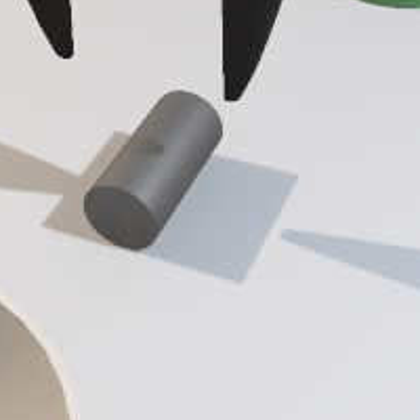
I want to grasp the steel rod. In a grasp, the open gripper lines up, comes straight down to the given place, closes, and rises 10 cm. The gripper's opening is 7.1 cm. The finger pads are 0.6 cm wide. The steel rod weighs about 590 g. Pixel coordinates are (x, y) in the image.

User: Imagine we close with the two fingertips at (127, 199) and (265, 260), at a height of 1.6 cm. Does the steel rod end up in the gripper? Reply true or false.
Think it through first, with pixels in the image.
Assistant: Way in: a finger hits the steel rod at (125, 165).
Answer: false
